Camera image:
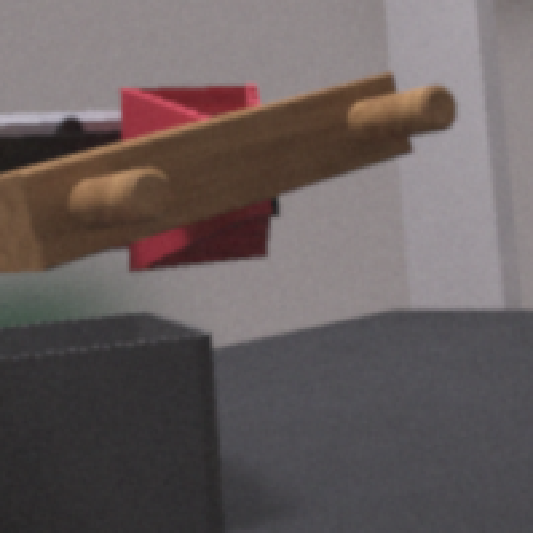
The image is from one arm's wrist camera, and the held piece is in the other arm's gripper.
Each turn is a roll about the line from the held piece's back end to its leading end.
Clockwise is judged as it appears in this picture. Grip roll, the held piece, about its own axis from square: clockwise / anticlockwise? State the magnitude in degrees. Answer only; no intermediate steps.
anticlockwise, 11.5°
